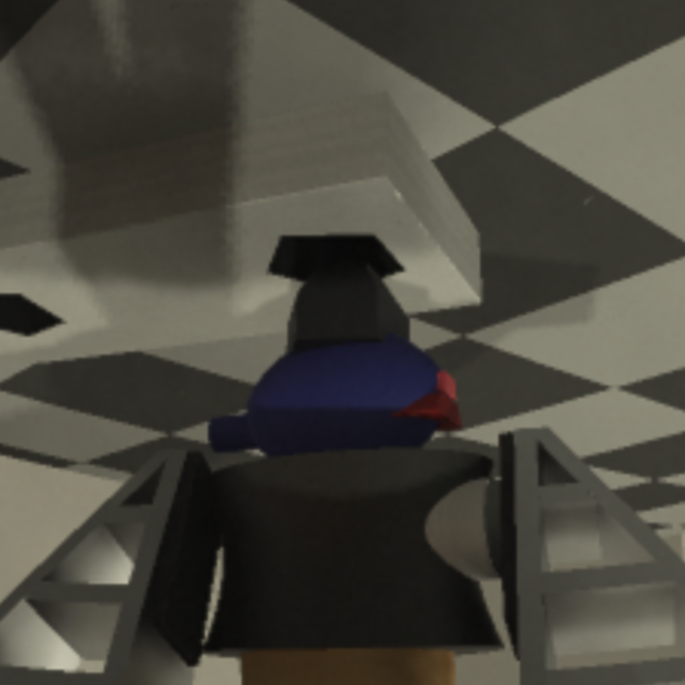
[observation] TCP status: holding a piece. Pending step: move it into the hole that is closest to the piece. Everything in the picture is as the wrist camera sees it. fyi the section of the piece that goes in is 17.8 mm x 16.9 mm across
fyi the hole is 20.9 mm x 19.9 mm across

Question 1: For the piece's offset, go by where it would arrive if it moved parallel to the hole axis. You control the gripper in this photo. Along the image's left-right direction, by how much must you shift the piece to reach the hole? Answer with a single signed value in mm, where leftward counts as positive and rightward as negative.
+1.9 mm
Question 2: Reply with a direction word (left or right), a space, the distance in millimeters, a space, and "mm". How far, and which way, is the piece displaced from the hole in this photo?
right 1.9 mm
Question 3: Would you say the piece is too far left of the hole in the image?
No
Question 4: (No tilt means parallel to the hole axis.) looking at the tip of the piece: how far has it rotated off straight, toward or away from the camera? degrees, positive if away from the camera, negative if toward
+2°
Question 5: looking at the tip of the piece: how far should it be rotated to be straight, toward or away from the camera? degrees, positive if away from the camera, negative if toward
-2°
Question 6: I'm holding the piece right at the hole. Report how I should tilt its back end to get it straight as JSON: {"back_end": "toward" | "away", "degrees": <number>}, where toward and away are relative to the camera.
{"back_end": "away", "degrees": 2}
